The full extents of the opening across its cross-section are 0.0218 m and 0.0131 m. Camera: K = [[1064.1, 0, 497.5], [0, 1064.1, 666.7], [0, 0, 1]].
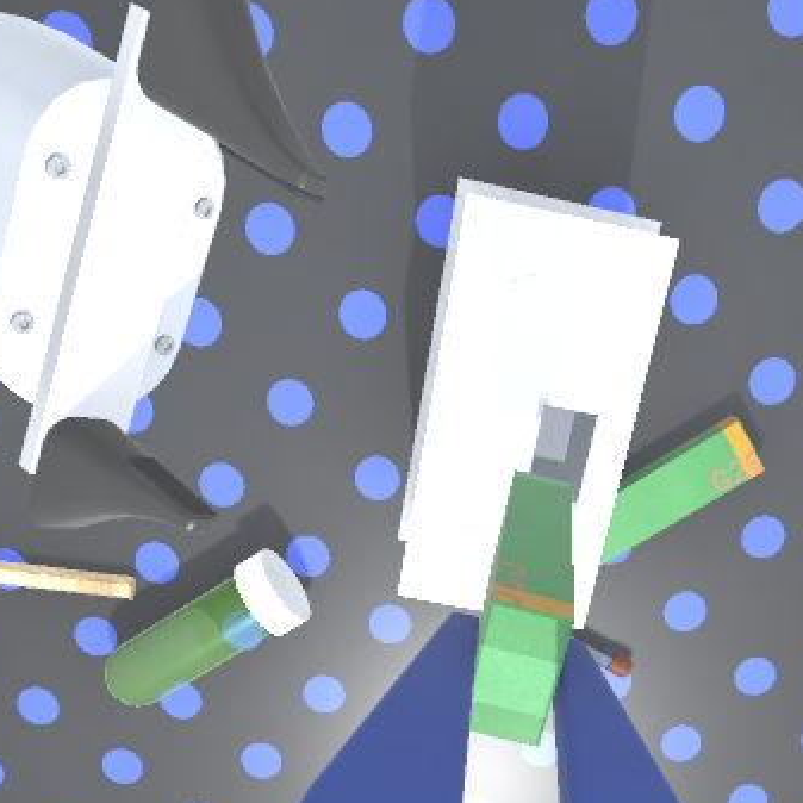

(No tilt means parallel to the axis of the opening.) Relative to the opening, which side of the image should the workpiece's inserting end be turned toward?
Left
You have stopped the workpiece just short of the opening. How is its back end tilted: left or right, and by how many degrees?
Left, 4°
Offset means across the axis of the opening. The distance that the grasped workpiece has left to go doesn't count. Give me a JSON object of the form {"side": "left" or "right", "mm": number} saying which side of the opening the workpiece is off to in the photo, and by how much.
{"side": "left", "mm": 8.3}
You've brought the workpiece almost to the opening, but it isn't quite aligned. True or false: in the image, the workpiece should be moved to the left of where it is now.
False
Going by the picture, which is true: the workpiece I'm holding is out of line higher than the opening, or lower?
lower
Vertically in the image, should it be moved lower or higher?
Higher
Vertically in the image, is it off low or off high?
Low
